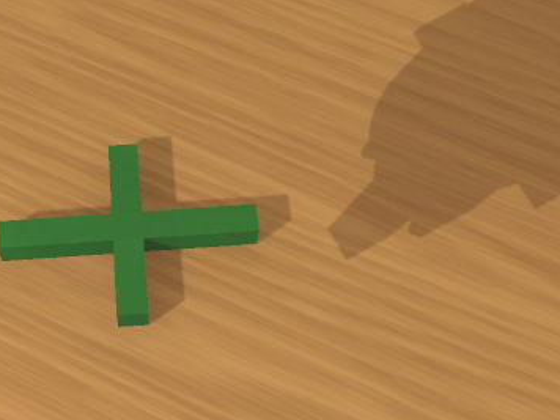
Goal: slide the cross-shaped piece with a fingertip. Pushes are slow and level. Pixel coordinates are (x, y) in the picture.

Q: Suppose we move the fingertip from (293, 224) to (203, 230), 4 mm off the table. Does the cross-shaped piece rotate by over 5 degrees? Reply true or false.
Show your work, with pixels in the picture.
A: In the picture, it goes mostly left.
The center of mass is at (128, 232).
The push's line passes through the center of mass.
Pushing left, through the center of mass, slides it with almost no turn.
Answer: false
